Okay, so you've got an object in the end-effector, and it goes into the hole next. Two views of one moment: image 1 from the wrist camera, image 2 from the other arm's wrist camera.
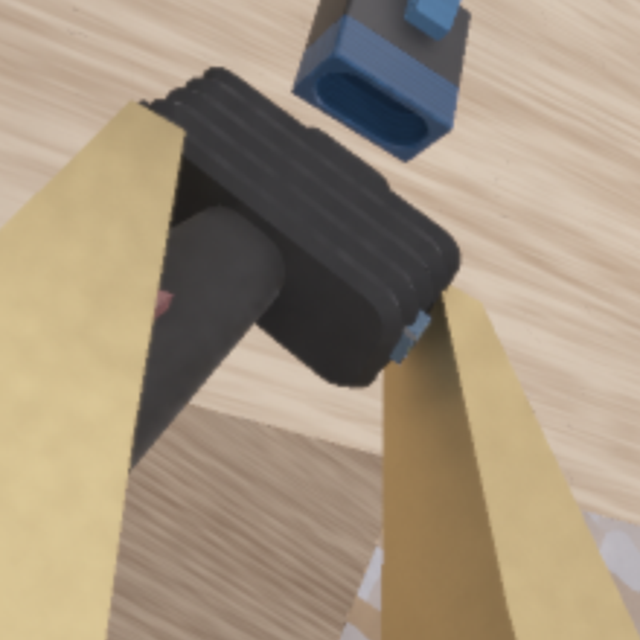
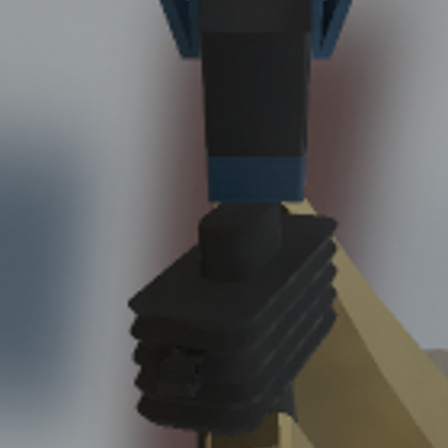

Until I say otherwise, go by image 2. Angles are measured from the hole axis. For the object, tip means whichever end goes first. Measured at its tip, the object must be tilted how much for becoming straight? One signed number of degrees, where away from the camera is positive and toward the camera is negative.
-28°

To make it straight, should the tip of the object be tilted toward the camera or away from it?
The tip should be tilted 28° toward the camera.

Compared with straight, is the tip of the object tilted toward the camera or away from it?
The tip is tilted 28° away from the camera.

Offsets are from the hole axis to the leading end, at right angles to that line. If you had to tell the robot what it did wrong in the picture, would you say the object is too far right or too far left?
I'd say it's too far left.

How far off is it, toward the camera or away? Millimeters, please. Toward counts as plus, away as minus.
+1.2 mm
